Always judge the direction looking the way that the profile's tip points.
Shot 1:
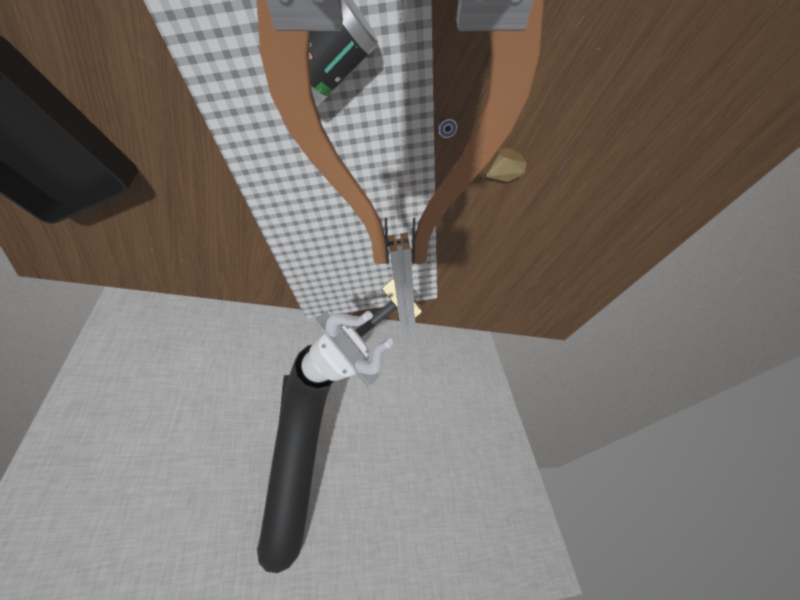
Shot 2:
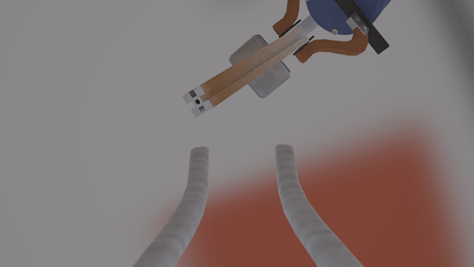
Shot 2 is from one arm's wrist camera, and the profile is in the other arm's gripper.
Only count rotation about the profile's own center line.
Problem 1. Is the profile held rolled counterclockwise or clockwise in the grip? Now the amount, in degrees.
Counterclockwise, 9°
